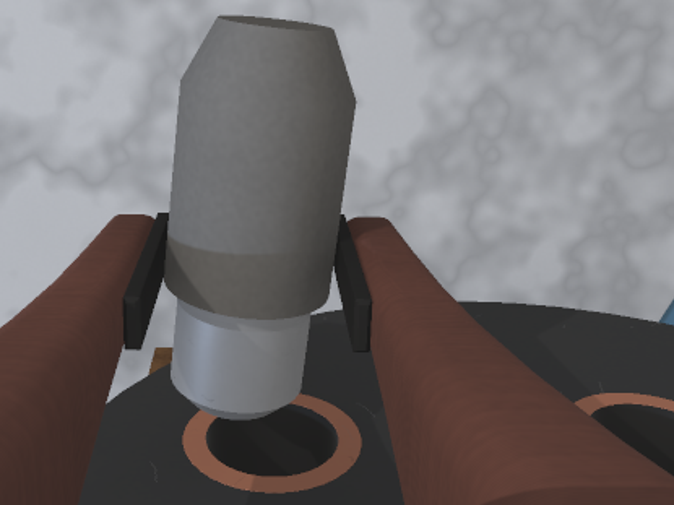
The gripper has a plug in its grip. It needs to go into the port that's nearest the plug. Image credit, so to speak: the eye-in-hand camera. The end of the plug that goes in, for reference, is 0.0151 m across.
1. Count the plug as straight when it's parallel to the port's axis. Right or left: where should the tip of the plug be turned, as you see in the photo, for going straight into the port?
right
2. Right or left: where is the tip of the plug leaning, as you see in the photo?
left
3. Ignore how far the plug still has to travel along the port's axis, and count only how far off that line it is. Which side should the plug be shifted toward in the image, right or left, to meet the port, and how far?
Right, 4 mm
